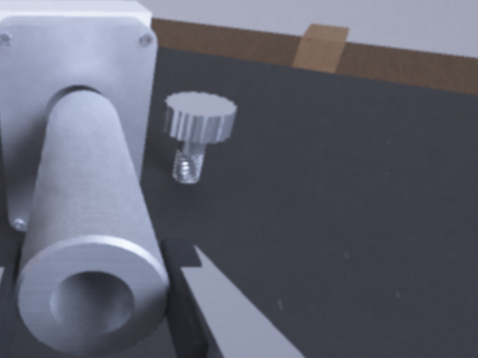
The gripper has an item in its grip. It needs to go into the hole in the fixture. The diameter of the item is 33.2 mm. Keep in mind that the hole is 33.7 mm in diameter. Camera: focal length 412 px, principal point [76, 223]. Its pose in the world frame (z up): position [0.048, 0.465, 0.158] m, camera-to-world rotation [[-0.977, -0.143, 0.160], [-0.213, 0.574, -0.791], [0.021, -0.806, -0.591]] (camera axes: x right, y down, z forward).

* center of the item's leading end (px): [83, 127]
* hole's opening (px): [77, 119]
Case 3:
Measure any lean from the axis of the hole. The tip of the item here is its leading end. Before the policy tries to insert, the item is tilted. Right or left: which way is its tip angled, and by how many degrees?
Right, 4 degrees
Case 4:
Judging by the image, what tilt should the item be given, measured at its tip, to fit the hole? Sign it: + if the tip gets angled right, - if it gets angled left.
-4°
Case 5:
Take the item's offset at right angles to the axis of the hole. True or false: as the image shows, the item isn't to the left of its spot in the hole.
True
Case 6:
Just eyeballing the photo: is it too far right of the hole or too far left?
It's too far right.
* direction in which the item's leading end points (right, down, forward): [0.00, -0.51, 0.86]
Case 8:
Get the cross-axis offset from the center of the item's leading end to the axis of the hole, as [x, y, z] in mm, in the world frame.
[1.7, 0.5, -0.6]
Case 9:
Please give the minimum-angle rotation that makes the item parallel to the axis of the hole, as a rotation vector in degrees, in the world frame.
[-6, -2, 5]
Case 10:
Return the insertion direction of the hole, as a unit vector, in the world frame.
[0.30, -0.95, 0.00]
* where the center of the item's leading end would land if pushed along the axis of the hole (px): [81, 117]
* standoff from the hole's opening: 11.2 mm
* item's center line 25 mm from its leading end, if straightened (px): [89, 150]
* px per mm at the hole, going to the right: 2.0
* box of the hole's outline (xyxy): [43, 85, 111, 150]
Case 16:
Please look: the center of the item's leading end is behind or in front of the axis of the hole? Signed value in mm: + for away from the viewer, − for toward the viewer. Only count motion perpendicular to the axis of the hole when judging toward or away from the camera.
-0.2
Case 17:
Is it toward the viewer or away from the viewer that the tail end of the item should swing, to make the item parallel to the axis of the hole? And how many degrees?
away, 7°
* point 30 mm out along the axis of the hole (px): [84, 145]
